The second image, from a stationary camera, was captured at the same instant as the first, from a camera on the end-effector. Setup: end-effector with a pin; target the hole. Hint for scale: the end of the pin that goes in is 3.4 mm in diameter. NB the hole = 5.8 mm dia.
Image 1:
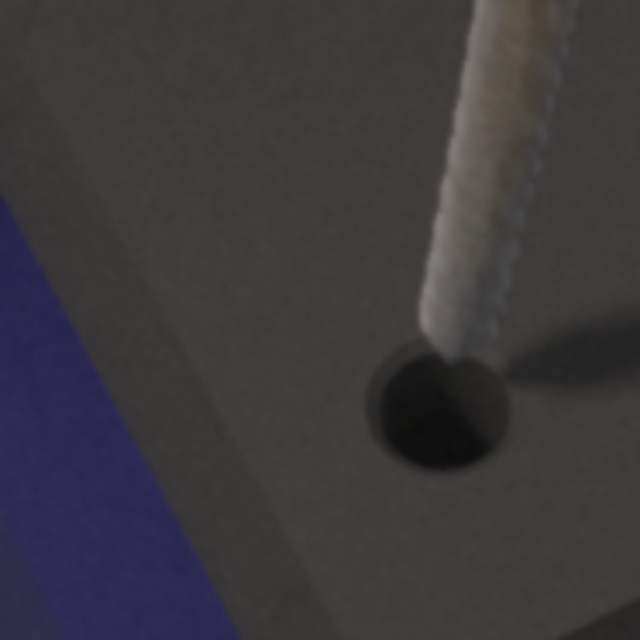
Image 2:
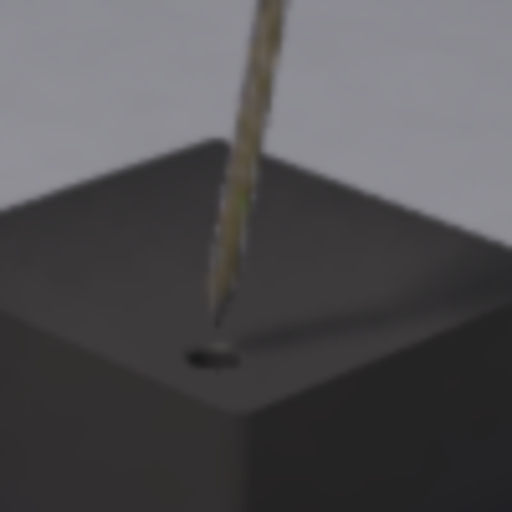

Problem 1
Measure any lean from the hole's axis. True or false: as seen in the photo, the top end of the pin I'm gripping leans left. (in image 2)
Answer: False
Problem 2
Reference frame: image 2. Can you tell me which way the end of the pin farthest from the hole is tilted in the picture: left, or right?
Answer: Right
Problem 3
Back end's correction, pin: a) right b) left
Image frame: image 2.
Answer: b
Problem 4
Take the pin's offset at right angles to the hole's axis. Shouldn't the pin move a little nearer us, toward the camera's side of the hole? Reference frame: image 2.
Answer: Yes
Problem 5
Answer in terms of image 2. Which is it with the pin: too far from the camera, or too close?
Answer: Too far from the camera, 0.6 mm.
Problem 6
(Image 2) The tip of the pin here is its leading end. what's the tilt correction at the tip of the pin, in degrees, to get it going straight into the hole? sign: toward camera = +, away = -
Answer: +5°
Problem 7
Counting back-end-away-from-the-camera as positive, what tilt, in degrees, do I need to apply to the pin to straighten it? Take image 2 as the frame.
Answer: 5 degrees
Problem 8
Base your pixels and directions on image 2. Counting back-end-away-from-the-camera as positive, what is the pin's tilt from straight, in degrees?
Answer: -5 degrees
